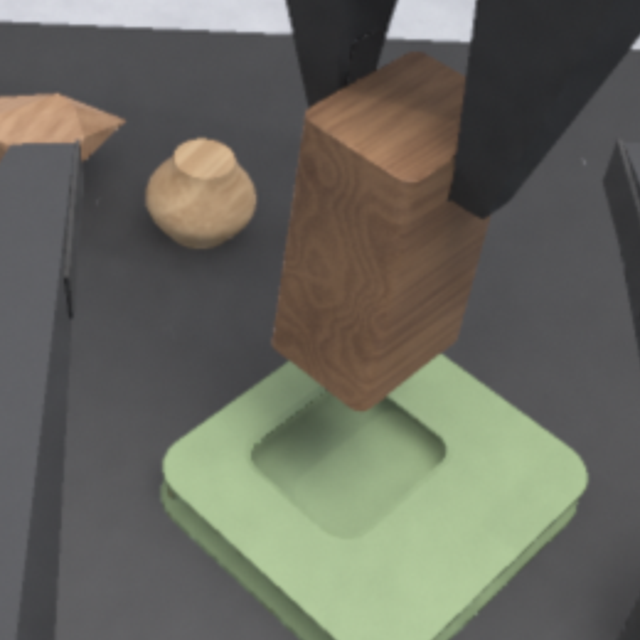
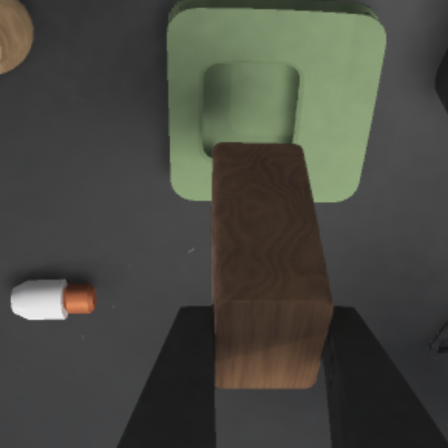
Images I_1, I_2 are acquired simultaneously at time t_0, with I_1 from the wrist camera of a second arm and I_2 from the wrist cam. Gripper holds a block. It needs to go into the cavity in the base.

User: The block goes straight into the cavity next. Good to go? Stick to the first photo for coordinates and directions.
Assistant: Yes. It's lined up and straight, so guide it straight in.
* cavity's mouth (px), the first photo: [350, 449]
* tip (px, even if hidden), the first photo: [365, 340]
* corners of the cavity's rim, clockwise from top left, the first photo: [240, 452], [353, 366], [457, 446], [345, 542]
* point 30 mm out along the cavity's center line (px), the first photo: [369, 364]
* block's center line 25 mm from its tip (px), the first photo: [382, 256]
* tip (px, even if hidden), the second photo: [255, 188]
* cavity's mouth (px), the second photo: [249, 115]
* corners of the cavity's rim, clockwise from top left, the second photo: [203, 63], [301, 66], [291, 162], [202, 161]
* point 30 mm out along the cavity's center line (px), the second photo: [256, 165]
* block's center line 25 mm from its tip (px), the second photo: [260, 243]
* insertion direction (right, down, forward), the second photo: [0.00, -0.76, 0.64]
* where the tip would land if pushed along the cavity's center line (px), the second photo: [247, 120]
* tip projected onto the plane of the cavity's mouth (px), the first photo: [340, 452]

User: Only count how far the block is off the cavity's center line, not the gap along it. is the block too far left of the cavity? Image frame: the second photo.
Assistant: yes

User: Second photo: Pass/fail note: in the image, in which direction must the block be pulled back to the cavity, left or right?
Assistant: Right
